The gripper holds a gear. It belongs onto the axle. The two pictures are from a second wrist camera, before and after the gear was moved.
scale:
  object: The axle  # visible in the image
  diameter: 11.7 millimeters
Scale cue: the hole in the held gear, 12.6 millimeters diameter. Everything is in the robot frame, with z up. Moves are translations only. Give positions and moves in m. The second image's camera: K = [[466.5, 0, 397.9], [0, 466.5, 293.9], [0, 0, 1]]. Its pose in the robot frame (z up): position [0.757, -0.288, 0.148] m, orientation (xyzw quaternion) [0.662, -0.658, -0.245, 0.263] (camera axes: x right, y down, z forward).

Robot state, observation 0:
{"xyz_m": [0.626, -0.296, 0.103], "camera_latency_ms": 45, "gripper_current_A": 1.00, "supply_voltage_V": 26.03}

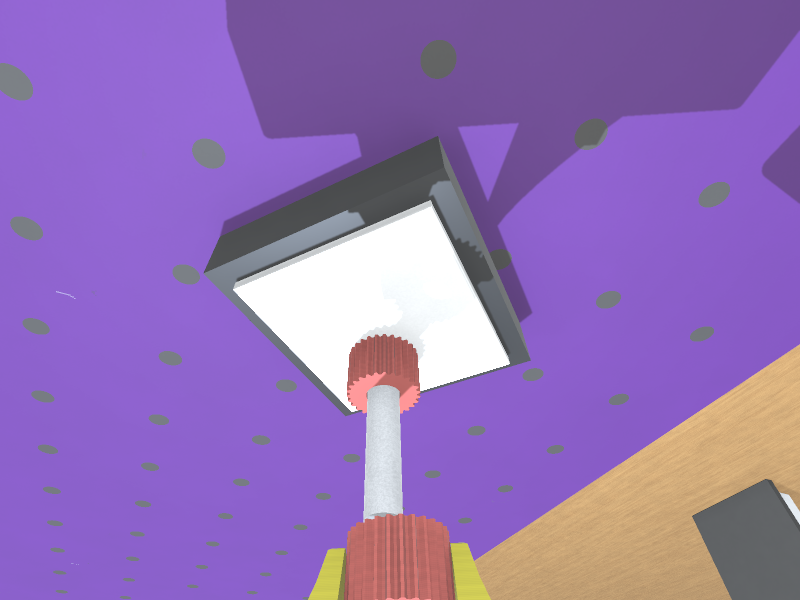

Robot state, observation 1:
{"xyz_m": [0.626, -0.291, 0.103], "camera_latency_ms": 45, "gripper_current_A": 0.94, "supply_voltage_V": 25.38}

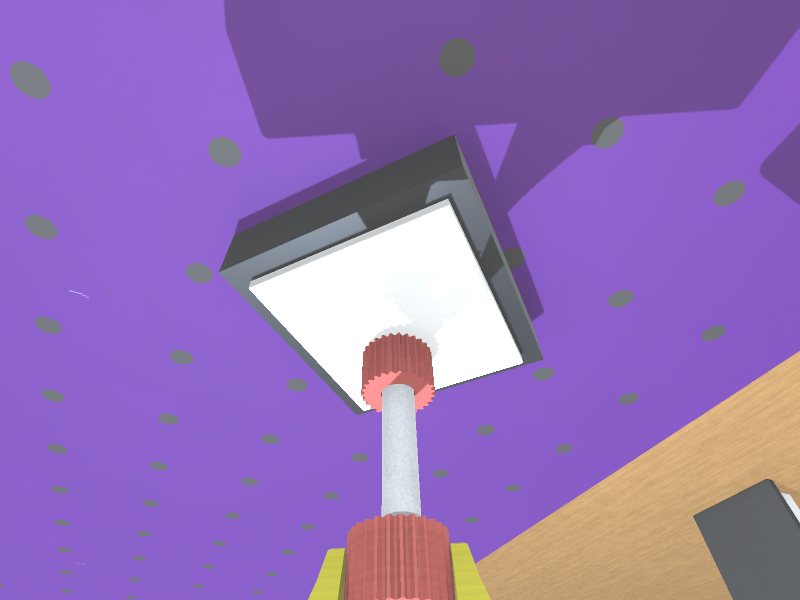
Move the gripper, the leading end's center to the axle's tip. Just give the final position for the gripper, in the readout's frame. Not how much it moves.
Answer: [0.616, -0.292, 0.095]

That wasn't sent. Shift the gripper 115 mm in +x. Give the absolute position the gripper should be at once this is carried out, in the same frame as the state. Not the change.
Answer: [0.741, -0.291, 0.103]

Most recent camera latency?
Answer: 45 ms
